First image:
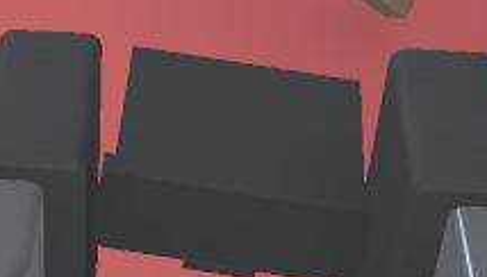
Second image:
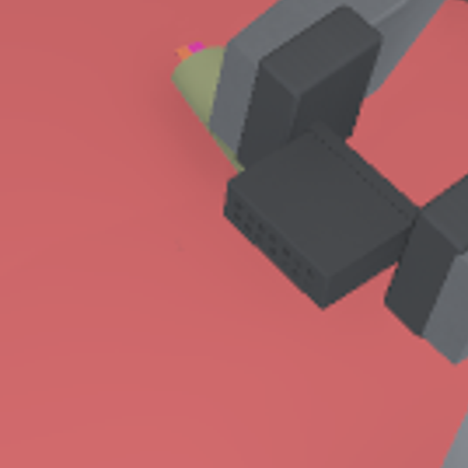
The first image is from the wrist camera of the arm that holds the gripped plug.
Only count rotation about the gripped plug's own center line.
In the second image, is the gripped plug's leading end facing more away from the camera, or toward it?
toward

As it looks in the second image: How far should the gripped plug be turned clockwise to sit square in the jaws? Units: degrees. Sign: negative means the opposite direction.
6

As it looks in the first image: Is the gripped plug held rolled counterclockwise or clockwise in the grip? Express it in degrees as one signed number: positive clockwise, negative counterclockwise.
6

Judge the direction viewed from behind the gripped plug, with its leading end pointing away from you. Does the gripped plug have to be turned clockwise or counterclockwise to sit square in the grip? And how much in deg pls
counterclockwise, 6 degrees
